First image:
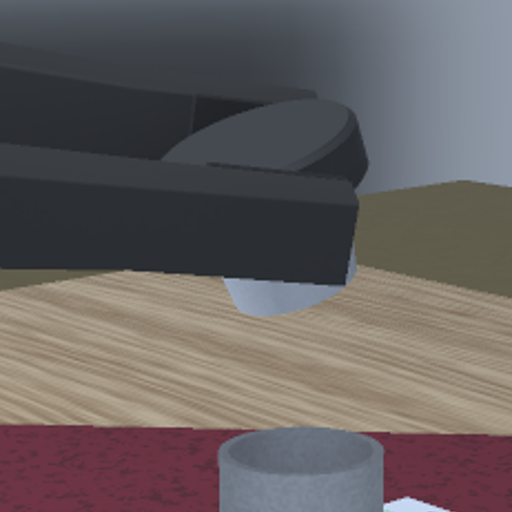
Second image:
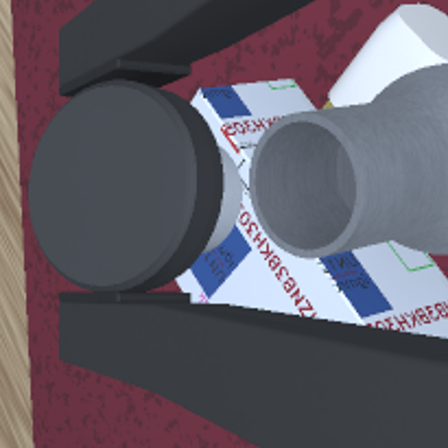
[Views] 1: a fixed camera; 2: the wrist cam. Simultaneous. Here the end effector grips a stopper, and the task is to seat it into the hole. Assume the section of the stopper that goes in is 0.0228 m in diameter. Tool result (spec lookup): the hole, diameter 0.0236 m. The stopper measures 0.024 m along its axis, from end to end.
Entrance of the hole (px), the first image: x=301, y=449
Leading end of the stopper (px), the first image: x=295, y=284
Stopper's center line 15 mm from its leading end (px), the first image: x=268, y=195
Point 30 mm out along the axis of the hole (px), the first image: x=299, y=265
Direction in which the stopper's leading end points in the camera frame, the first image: [0.29, 0.80, 0.52]
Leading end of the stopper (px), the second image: x=189, y=197
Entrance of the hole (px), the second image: x=302, y=186
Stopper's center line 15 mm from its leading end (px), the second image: x=136, y=190
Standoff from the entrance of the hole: 27.4 mm
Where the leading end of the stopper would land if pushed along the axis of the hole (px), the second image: x=305, y=176
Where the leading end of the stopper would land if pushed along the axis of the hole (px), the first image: x=296, y=453
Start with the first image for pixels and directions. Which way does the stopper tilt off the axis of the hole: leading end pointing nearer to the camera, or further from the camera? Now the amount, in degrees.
12° further
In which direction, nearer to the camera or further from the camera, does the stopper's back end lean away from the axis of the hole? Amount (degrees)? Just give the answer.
12° nearer
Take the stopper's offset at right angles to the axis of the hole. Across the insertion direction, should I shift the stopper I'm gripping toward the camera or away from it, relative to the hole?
I should shift it away from the camera.
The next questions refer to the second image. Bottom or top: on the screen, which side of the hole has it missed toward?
top
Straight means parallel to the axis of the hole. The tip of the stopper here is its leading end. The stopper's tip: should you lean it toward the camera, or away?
toward
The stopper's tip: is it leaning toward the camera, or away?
away
